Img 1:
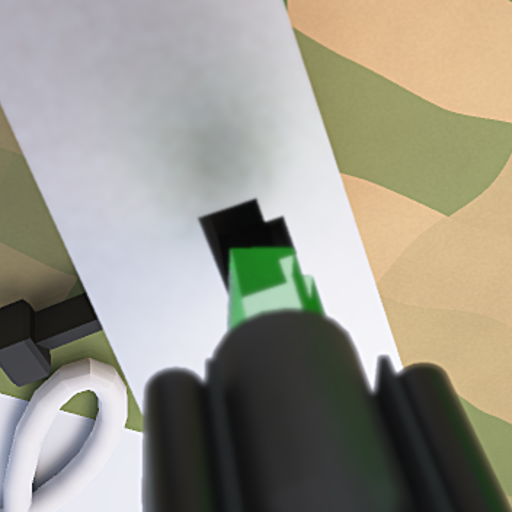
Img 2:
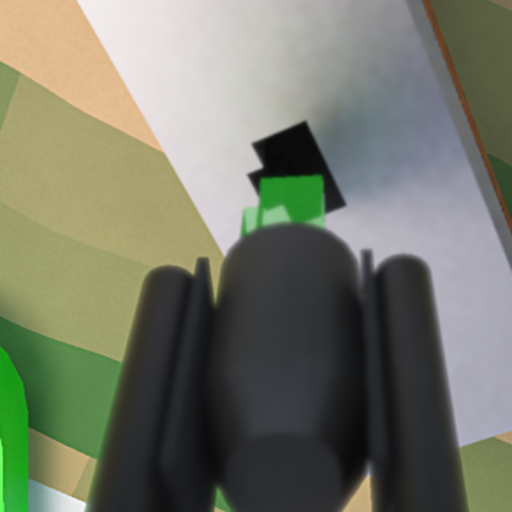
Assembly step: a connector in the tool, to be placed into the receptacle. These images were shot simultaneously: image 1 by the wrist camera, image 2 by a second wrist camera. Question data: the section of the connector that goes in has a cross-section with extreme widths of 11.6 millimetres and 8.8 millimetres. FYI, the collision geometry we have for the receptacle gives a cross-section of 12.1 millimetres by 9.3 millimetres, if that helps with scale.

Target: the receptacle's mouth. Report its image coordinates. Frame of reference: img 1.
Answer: (243, 250)
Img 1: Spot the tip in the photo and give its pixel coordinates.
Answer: (259, 294)
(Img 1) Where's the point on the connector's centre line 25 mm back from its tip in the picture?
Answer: (300, 462)
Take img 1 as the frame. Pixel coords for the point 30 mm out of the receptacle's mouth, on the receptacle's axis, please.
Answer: (285, 428)
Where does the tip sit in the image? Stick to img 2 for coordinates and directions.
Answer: (295, 223)
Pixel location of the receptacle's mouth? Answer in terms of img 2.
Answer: (299, 175)
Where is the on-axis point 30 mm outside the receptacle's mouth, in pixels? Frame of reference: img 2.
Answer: (294, 318)
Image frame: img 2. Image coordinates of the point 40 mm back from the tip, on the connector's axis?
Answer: (285, 469)
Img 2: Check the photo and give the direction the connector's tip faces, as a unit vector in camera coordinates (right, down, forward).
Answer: [0.02, -0.60, 0.80]
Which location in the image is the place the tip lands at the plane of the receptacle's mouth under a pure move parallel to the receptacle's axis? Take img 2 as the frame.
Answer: (297, 181)
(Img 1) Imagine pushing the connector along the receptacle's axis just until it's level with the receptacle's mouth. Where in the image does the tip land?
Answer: (246, 244)
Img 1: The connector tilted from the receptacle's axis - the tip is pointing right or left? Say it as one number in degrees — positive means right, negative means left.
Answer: 0
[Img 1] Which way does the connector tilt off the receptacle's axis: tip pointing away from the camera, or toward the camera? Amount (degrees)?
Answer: 0°
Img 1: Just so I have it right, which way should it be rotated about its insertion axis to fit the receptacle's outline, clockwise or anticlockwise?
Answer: Anticlockwise
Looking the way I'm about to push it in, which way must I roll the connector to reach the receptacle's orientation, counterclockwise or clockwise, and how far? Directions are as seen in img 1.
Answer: Counterclockwise, 21°.
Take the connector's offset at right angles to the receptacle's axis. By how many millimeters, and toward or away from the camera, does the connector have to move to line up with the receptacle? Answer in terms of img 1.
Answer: 0.7 mm away from the camera.
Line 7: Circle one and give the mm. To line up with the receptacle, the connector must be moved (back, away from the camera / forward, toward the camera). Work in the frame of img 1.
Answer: Back, away from the camera, 0.7 mm
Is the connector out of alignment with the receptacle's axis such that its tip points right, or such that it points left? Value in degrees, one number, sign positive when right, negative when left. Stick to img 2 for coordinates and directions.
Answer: 0
